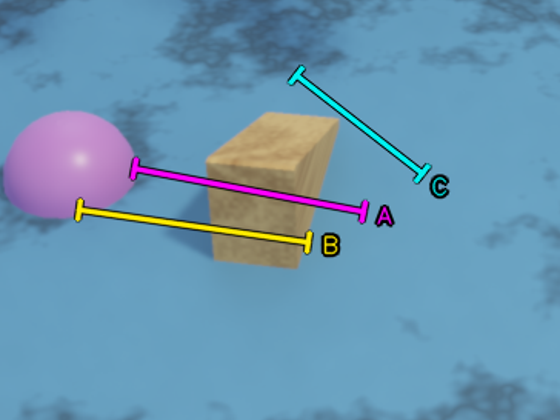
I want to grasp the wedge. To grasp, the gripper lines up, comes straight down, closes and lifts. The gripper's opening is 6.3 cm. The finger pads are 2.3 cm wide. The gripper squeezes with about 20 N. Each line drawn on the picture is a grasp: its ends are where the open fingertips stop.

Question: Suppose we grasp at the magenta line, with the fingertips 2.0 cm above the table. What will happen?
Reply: It's held firmly, and lifts cleanly.
